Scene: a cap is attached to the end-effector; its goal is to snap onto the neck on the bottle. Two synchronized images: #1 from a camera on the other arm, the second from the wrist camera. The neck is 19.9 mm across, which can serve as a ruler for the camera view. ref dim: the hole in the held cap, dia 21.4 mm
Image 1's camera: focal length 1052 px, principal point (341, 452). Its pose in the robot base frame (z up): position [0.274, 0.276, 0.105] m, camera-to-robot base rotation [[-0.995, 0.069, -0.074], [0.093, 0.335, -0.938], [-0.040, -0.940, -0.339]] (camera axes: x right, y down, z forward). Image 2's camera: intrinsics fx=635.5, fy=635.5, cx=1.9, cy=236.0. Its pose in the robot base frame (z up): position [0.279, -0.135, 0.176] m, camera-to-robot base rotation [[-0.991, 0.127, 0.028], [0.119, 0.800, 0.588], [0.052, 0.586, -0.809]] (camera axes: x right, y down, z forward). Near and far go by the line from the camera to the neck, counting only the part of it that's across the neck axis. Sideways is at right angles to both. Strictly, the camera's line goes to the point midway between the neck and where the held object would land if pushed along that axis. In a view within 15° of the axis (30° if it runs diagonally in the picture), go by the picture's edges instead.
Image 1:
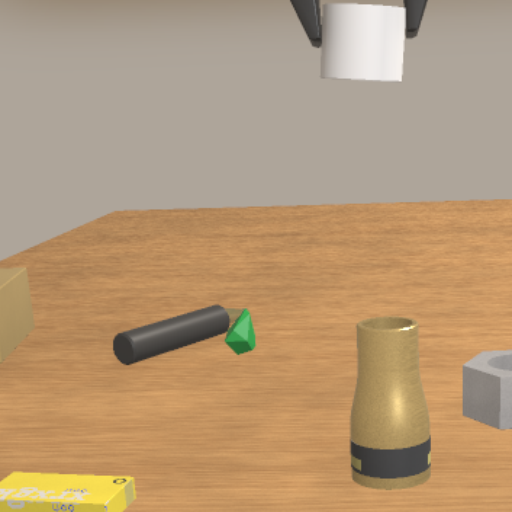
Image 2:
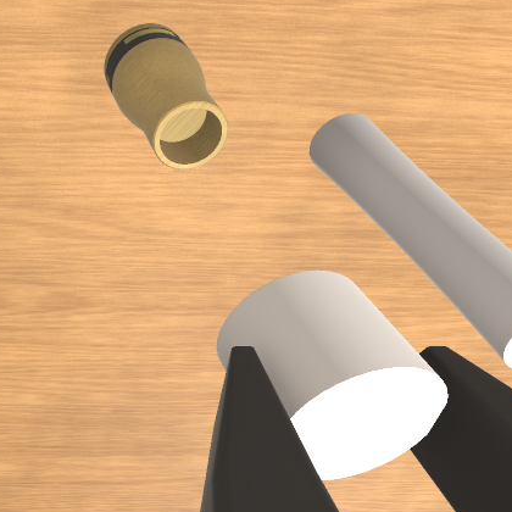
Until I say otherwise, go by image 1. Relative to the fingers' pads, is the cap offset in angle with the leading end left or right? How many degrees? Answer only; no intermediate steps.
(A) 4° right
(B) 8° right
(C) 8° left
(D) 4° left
C
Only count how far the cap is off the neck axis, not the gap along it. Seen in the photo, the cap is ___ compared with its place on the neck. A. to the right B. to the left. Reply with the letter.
B
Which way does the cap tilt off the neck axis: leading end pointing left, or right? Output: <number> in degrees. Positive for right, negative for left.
-5
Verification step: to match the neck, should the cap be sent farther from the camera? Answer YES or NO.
NO
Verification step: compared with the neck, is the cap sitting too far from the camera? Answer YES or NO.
YES
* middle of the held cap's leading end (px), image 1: (360, 80)
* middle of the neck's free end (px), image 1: (387, 323)
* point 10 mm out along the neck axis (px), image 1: (386, 292)
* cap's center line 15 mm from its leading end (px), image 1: (363, 26)
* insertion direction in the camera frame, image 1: [0.04, 0.94, 0.34]
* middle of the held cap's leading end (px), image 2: (287, 327)
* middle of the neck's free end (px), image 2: (190, 137)
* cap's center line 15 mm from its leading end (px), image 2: (339, 398)
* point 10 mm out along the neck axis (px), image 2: (202, 155)
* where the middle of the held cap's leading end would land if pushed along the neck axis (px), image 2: (169, 127)
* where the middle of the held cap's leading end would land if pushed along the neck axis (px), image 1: (368, 321)
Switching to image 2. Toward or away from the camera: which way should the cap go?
Away from the camera
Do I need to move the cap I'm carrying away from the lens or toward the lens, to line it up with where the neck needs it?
I need to move it away from the lens.
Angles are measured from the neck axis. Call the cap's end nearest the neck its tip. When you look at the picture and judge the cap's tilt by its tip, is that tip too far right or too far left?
The tip is too far left.
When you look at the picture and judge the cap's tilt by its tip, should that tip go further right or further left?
The tip should go further right.
